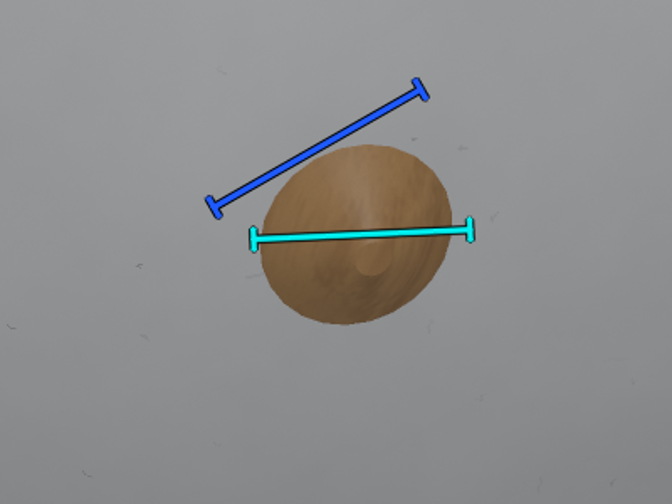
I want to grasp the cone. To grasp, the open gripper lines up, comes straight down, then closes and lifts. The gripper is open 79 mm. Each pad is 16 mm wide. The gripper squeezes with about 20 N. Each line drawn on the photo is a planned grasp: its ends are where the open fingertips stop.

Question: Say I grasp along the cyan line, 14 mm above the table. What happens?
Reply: It slips out of the fingers as they lift.
